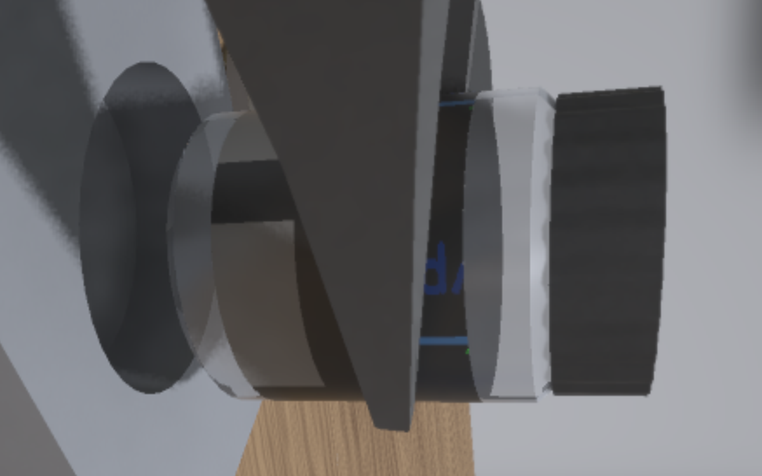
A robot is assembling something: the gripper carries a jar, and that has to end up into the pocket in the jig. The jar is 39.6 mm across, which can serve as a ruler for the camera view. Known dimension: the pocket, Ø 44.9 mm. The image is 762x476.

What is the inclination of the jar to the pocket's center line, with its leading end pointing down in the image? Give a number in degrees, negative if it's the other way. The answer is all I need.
+6
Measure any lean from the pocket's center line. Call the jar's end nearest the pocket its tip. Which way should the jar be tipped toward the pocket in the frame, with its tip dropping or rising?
rising
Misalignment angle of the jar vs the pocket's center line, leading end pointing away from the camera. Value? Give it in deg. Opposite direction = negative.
+6
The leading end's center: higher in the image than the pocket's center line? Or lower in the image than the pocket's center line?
Lower
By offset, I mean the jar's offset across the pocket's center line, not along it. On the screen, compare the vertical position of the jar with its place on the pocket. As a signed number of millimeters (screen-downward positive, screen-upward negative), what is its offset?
+2.7 mm
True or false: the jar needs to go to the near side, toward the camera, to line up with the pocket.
True
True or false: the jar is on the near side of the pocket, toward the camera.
False
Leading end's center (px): (230, 262)
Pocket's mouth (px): (162, 237)
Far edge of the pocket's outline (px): (218, 243)
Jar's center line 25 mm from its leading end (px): (398, 256)
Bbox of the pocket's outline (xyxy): [79, 61, 218, 393]
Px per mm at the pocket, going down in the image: 7.3
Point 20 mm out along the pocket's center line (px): (299, 248)
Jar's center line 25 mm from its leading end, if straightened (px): (401, 277)
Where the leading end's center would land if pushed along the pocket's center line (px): (168, 257)
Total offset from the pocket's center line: 3.6 mm
